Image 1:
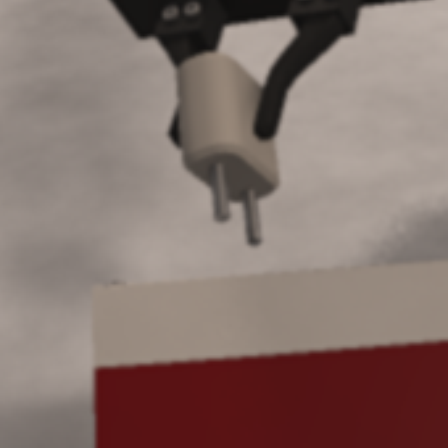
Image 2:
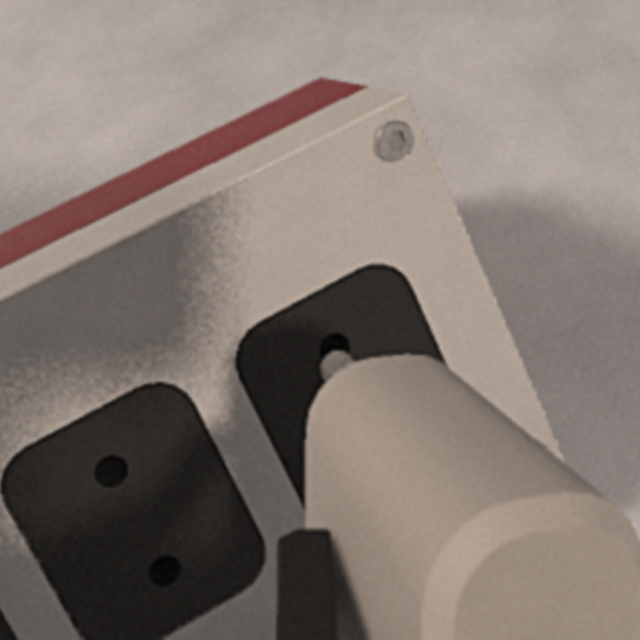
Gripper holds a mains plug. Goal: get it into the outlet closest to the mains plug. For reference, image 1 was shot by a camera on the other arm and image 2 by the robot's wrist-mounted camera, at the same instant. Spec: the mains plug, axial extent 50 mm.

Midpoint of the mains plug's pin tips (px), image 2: [335, 437]
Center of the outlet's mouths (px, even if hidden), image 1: [219, 336]
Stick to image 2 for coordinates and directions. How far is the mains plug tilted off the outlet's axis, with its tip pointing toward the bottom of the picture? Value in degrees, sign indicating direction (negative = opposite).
1
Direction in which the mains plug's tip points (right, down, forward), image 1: [0.13, 0.92, -0.37]
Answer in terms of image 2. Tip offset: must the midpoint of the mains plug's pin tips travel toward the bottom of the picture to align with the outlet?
Yes
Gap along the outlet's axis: 26 mm
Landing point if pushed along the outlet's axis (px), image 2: [290, 363]
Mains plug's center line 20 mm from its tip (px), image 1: [232, 168]
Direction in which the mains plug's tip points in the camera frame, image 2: [-0.26, -0.07, 0.96]
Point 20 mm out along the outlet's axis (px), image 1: [215, 269]
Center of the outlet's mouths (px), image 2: [358, 397]
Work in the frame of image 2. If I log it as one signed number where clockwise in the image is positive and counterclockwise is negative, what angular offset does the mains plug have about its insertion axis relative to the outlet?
25°
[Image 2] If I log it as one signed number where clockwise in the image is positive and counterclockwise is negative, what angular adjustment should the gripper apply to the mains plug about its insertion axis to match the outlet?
-25°
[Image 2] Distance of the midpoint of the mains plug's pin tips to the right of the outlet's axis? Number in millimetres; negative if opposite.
-11
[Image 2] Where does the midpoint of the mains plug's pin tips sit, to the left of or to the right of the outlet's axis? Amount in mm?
11 mm left
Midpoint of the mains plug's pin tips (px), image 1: [239, 232]
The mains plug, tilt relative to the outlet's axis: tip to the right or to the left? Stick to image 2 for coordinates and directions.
Left
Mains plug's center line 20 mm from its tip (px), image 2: [393, 520]
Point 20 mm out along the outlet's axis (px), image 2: [401, 456]
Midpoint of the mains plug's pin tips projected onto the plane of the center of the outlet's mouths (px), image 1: [245, 320]
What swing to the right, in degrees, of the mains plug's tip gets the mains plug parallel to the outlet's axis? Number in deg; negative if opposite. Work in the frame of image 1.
-2
